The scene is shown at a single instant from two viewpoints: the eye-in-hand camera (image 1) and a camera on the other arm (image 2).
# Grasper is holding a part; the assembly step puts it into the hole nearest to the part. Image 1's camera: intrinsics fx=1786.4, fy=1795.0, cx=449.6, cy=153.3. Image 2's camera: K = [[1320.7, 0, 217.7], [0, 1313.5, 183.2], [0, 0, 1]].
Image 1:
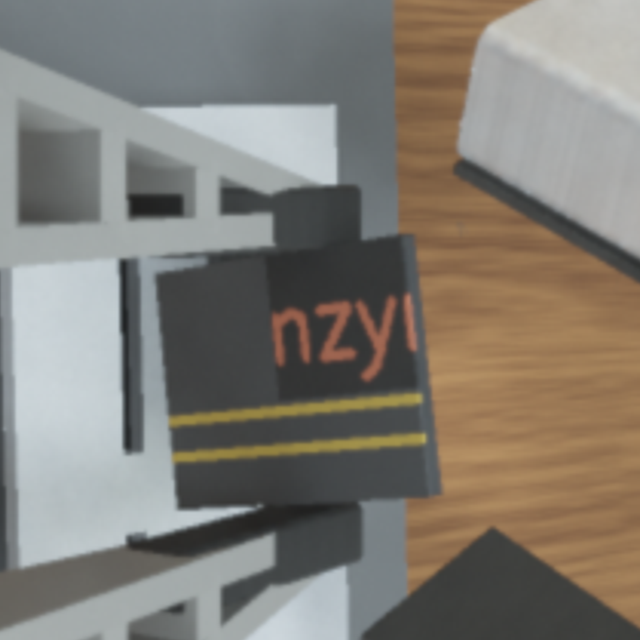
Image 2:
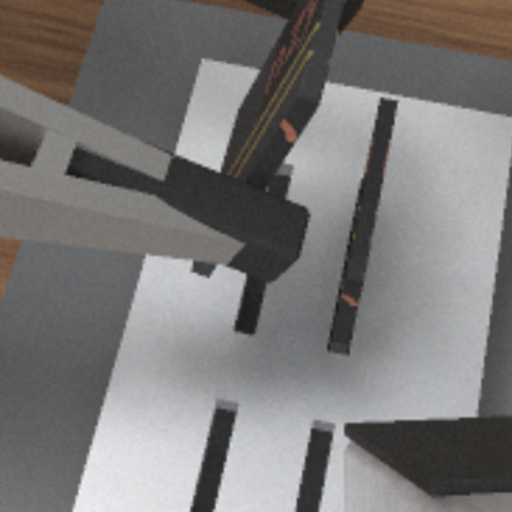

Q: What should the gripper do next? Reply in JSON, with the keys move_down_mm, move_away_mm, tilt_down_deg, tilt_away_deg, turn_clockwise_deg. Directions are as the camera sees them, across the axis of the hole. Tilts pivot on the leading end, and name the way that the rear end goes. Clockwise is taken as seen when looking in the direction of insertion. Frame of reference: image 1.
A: {"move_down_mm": -4.1, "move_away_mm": 3.9, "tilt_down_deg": 12, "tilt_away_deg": -14, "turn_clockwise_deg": -2}
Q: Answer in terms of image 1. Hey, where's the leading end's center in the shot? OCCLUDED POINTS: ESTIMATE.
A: [171, 390]
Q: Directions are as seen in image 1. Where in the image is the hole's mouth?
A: [131, 343]
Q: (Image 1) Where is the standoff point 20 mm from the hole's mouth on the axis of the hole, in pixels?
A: [226, 358]
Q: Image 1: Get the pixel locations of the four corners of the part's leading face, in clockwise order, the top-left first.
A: [152, 273], [167, 272], [189, 508], [175, 511]
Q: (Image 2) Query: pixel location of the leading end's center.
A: [223, 190]
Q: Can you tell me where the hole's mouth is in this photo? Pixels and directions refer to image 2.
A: [264, 245]
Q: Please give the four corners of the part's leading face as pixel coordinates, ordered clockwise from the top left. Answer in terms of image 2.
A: [237, 110], [254, 116], [208, 279], [190, 272]
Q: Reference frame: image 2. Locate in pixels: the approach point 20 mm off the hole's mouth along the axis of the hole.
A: [272, 161]
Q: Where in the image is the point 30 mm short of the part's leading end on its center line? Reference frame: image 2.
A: [324, 20]
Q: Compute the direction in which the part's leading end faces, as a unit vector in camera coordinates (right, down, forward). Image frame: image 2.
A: [-0.31, 0.54, 0.78]
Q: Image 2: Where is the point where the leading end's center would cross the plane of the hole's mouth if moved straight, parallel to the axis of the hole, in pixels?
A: [221, 258]
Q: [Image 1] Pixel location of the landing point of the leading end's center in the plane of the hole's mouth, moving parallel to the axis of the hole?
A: [93, 375]
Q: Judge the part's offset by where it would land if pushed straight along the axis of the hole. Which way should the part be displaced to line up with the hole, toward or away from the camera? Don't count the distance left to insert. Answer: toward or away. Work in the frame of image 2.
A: away
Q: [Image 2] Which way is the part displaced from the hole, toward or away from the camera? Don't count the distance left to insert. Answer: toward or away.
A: toward
